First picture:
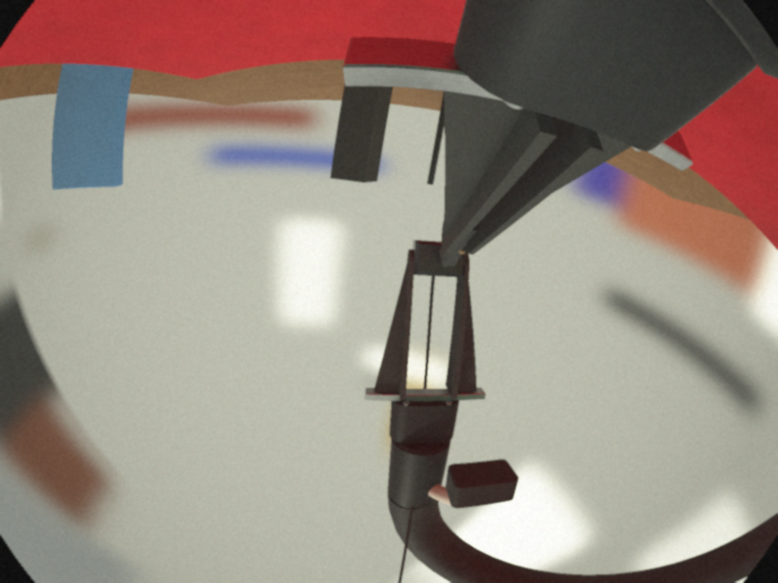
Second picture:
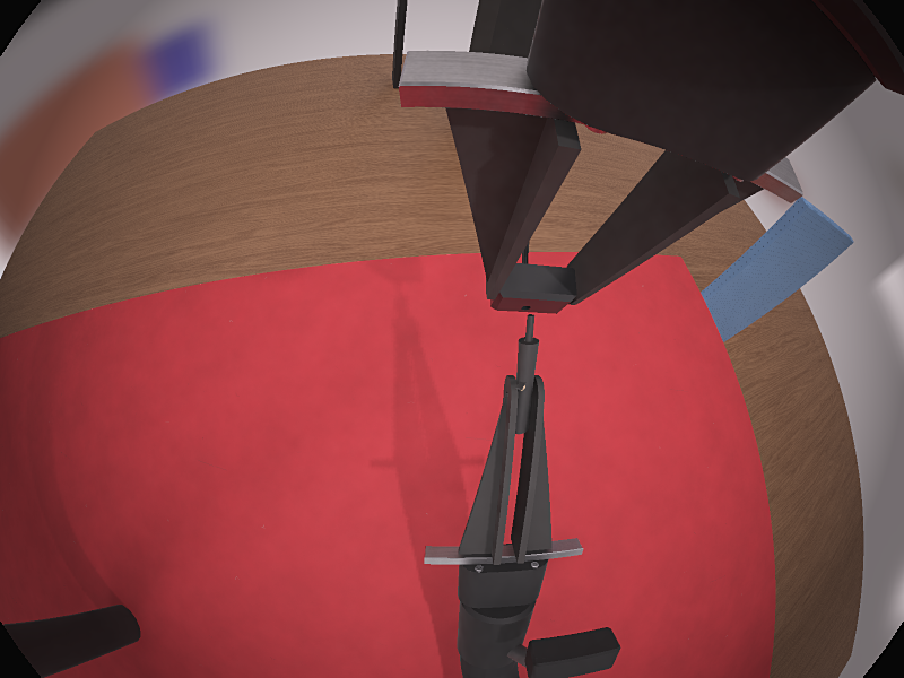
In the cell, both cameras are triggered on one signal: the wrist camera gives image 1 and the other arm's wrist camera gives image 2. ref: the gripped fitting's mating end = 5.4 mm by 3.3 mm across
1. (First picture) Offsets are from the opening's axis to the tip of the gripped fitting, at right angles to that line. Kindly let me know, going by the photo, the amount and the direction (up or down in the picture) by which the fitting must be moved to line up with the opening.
Up, 5.5 mm
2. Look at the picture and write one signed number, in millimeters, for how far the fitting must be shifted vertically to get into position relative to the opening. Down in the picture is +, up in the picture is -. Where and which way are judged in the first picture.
-5.5 mm
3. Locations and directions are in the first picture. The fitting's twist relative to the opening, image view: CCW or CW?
CCW
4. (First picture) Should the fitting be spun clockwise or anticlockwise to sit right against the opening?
clockwise
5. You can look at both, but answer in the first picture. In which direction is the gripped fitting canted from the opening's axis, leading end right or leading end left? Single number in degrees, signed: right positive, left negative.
0
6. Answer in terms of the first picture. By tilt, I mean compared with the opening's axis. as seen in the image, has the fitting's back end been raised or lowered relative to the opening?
it's been raised.
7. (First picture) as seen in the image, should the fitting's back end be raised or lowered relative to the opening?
it should be lowered.
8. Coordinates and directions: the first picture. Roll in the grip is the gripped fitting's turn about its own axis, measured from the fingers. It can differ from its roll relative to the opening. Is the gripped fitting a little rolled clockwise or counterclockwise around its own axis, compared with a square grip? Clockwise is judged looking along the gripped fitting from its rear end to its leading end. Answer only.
Counterclockwise
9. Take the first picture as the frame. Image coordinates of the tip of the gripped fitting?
(444, 263)
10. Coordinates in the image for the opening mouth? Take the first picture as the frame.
(444, 254)
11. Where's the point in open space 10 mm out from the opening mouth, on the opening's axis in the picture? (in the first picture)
(447, 255)
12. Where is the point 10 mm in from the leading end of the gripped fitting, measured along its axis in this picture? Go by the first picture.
(447, 257)
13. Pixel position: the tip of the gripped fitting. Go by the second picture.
(531, 315)
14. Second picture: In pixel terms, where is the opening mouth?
(526, 308)
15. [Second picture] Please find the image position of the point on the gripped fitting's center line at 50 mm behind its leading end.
(521, 412)
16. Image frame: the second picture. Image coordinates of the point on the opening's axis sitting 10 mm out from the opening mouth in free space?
(526, 328)
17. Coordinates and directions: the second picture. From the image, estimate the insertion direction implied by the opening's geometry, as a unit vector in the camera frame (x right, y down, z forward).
[0.04, -0.98, 0.21]
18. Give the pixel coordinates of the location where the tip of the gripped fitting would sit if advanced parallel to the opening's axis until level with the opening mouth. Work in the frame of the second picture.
(530, 304)
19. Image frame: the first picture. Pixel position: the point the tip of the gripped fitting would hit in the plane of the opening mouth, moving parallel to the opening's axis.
(442, 262)
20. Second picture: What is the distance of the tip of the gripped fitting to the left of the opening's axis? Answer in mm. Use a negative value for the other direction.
-2.3
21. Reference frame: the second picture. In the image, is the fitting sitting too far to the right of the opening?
Yes
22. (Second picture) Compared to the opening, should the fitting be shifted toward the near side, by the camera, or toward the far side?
Toward the far side, 5.1 mm.
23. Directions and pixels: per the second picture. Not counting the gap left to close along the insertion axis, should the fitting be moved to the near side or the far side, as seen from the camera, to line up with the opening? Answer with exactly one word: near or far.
far
